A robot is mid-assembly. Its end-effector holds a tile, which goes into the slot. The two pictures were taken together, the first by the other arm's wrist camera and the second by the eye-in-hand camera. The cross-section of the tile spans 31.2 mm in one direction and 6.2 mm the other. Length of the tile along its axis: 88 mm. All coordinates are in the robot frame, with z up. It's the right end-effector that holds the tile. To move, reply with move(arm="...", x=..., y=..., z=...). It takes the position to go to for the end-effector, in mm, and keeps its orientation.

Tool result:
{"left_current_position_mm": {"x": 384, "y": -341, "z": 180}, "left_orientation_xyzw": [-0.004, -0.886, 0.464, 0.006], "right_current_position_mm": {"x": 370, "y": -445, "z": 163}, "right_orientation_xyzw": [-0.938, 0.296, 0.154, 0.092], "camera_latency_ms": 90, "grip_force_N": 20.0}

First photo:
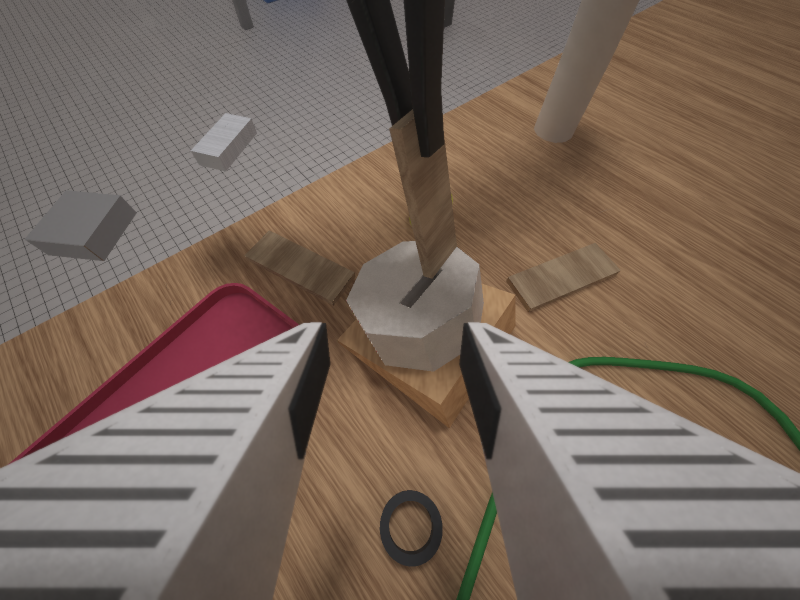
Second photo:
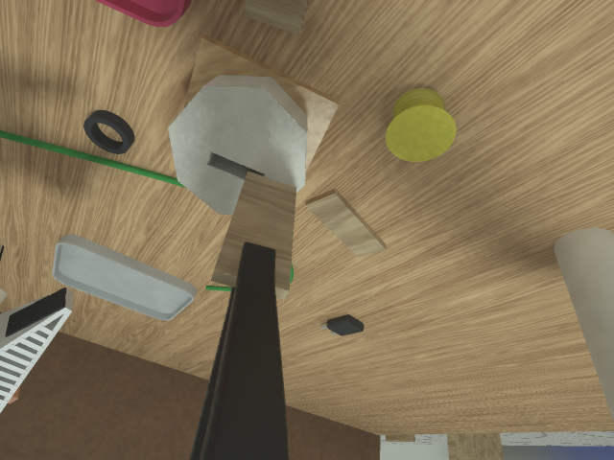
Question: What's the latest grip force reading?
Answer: 20.0 N
